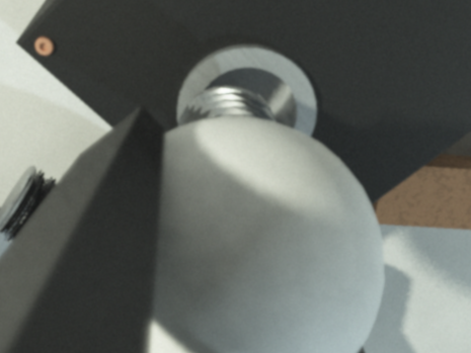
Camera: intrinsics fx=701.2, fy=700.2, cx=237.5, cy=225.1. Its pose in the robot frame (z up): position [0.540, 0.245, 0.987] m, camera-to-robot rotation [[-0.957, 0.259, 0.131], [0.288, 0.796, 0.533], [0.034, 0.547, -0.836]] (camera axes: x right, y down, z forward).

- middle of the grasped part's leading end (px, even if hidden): (227, 130)
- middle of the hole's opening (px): (247, 115)
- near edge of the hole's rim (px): (243, 67)
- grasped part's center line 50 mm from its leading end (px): (233, 239)
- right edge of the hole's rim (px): (297, 111)
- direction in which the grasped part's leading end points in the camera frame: [-0.03, -0.55, 0.84]
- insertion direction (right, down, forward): [-0.03, -0.55, 0.84]
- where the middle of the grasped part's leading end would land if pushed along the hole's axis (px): (226, 115)
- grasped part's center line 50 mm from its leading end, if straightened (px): (233, 239)
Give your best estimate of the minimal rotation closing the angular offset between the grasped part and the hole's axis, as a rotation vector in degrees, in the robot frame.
[0, 0, 0]
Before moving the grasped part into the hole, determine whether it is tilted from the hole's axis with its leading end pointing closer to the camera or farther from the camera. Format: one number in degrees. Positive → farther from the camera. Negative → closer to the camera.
0
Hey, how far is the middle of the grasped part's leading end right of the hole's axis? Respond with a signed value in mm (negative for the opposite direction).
-5.4
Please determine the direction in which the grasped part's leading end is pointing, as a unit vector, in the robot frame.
[0.00, 0.00, -1.00]
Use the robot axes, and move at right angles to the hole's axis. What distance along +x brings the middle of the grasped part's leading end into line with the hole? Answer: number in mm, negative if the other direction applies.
-5.1
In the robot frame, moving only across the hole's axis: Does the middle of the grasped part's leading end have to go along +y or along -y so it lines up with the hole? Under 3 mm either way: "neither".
neither
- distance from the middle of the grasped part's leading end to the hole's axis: 5.4 mm
